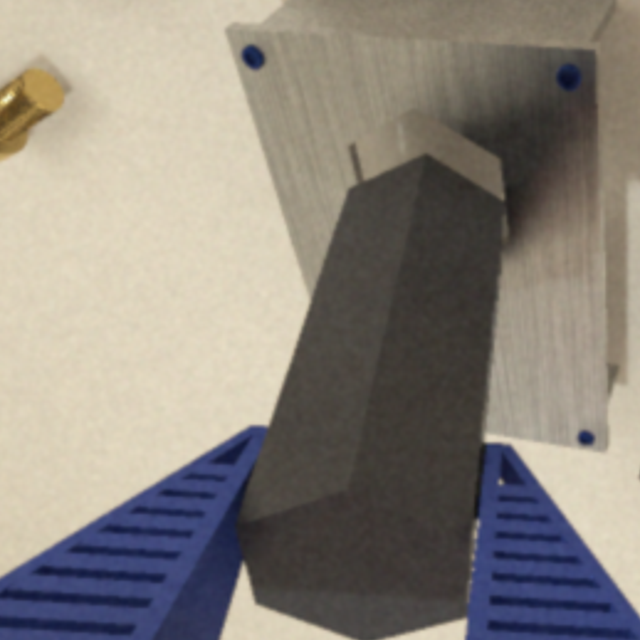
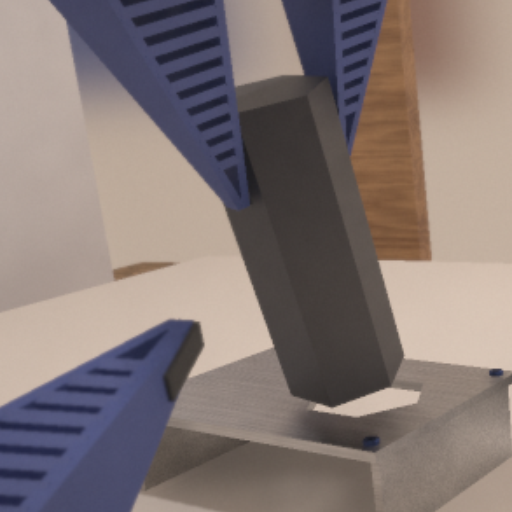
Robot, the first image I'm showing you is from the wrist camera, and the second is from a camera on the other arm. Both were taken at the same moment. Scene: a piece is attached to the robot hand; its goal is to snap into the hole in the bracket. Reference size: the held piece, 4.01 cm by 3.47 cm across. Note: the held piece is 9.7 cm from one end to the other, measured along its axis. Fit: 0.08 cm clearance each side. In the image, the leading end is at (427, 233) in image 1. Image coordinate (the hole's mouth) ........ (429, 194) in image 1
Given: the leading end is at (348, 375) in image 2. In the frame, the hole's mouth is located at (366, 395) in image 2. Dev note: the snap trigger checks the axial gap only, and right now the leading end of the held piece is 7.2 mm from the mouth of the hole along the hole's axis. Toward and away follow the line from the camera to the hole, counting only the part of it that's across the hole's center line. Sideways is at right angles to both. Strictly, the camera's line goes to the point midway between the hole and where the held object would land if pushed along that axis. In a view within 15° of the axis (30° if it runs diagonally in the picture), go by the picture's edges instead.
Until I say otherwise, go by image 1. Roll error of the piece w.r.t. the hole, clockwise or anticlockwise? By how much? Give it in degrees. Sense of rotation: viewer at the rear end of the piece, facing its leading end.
clockwise, 8.2°
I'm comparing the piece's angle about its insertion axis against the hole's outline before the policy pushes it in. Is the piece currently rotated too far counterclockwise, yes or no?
No.
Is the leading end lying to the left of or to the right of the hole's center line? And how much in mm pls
right, 4.5 mm
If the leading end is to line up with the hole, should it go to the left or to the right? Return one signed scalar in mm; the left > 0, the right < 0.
4.5
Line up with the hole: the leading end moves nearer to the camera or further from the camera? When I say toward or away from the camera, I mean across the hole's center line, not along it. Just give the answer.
nearer
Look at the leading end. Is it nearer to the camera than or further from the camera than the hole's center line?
further
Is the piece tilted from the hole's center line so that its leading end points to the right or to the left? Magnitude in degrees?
left, 11.4°
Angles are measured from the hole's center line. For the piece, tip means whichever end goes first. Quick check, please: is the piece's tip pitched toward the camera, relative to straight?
No
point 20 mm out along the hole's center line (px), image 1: (396, 243)
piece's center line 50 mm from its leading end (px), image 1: (398, 377)
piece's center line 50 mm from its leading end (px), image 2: (306, 241)
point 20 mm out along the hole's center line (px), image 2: (360, 339)
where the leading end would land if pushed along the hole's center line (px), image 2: (351, 395)
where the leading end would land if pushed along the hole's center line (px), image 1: (438, 216)
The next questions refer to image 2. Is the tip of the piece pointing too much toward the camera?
No
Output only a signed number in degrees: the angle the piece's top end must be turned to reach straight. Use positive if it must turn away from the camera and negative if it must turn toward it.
12.1
